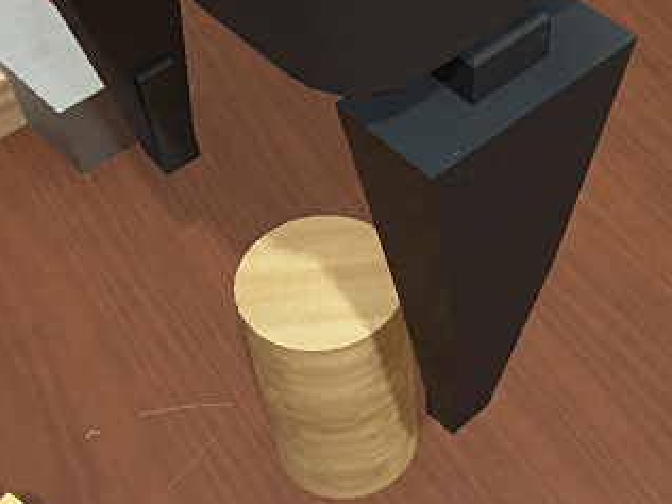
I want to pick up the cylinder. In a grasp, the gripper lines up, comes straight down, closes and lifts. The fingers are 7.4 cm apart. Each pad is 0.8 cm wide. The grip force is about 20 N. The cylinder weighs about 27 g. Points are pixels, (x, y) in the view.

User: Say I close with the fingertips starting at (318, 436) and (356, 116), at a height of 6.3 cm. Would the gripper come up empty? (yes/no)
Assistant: yes
